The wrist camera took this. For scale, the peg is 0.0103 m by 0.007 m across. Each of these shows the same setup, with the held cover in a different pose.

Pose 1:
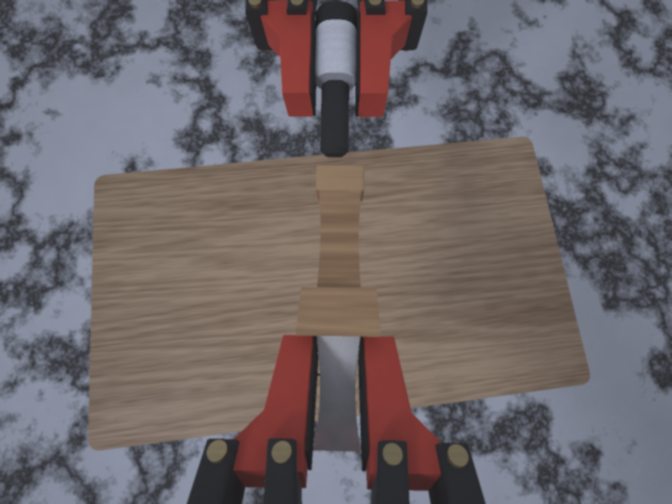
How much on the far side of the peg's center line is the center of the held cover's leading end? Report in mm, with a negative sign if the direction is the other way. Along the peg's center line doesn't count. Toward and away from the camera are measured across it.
-3
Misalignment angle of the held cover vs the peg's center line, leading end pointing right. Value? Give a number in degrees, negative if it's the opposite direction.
0
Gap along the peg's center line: 7 mm

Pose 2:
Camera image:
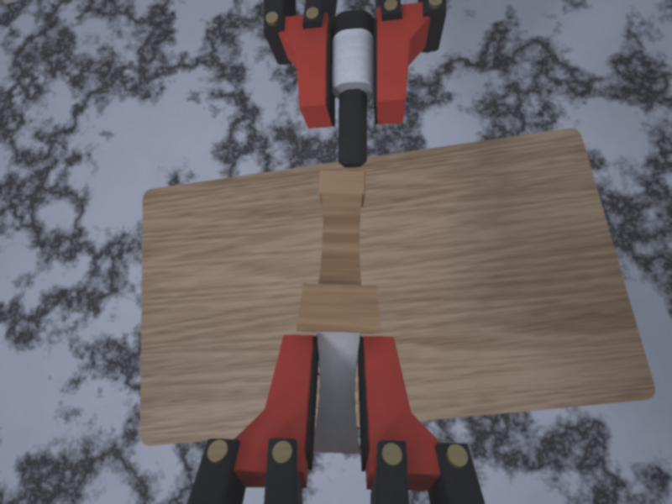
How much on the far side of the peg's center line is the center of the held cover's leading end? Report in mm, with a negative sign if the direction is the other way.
3
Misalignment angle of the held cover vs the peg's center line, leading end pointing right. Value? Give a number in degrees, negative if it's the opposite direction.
1
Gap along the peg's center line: 4 mm

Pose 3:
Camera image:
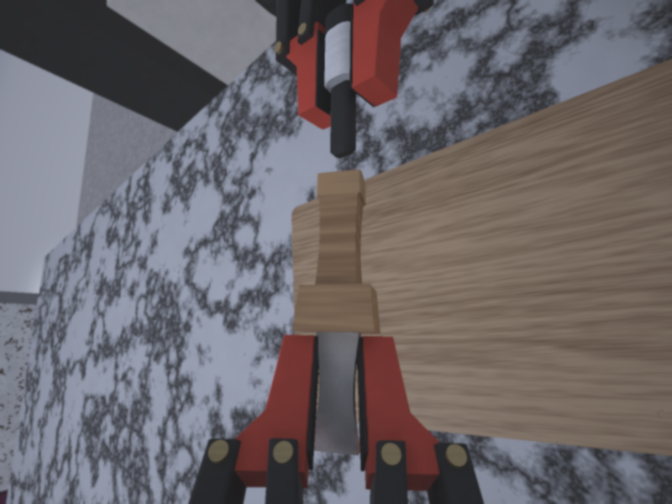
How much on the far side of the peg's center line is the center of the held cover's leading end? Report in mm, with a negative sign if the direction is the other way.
0
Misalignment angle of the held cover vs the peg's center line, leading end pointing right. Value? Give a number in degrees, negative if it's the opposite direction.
1
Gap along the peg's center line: 9 mm

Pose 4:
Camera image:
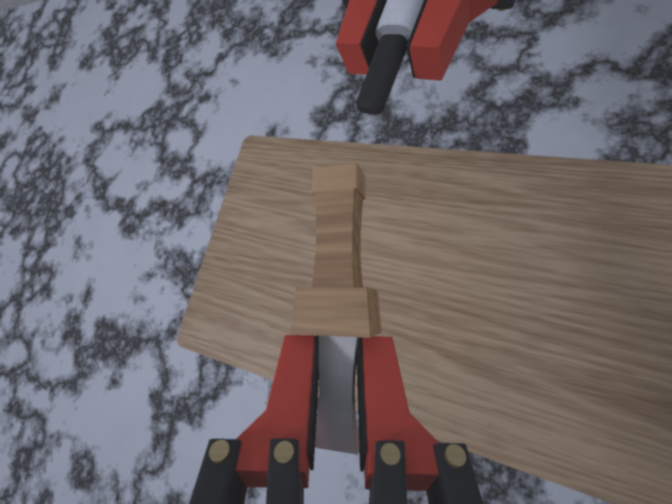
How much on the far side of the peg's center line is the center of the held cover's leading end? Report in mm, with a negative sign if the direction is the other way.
4
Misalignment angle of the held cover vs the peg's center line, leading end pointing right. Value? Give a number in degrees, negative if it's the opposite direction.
-19
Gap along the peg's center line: 22 mm

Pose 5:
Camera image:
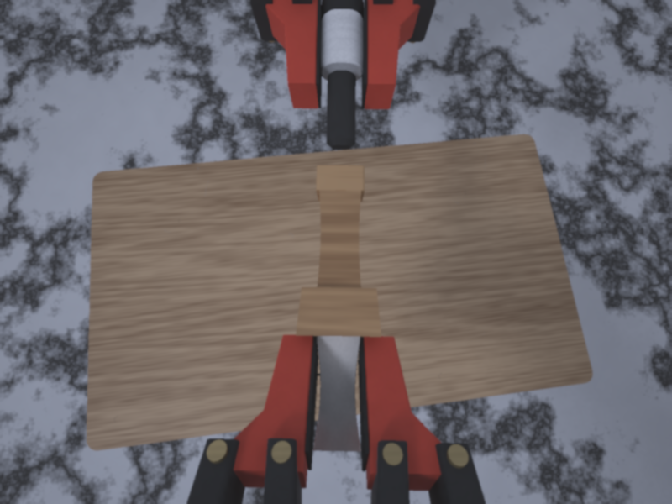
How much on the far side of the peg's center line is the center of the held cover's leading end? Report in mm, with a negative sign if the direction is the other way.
0
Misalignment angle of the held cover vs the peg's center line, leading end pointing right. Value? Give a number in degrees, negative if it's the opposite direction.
0
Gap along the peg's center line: 9 mm

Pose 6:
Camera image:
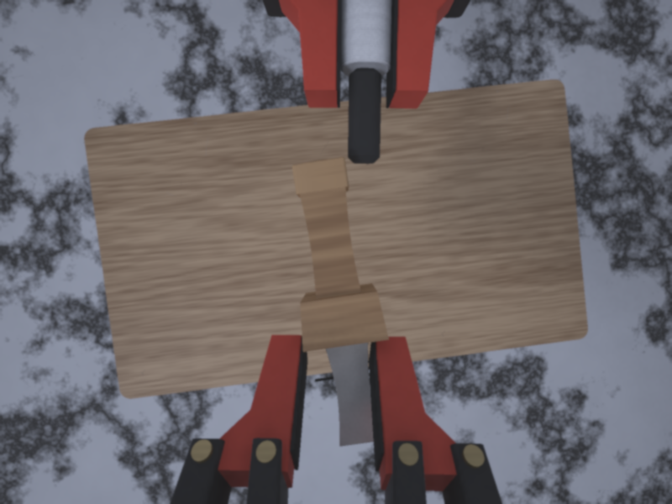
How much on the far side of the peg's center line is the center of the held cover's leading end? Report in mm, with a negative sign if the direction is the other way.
-4
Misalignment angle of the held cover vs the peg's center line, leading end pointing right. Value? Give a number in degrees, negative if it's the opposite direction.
-9
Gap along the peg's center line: 1 mm

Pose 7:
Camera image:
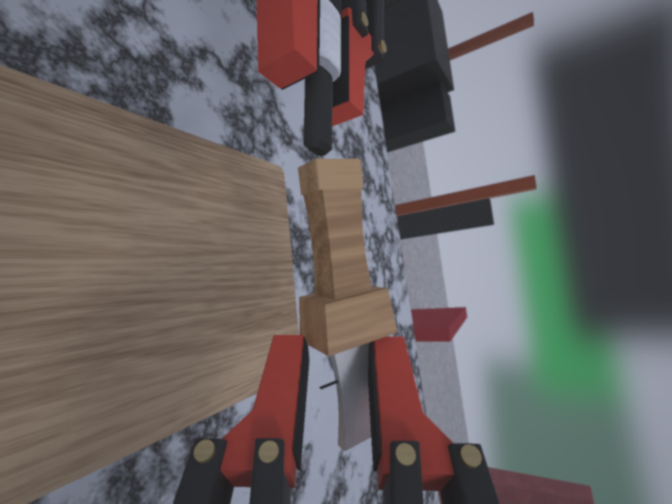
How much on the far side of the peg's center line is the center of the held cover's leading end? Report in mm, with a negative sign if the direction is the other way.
-3
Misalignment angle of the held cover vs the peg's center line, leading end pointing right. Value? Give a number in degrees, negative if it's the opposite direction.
-7
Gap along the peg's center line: 5 mm

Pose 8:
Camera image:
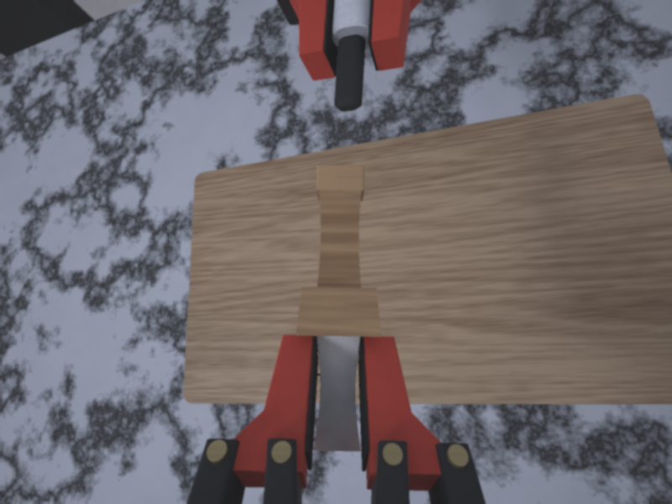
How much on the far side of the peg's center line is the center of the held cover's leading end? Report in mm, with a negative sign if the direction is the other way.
-2
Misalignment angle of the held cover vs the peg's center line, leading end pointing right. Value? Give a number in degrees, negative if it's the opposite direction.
-3
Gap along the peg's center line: 25 mm
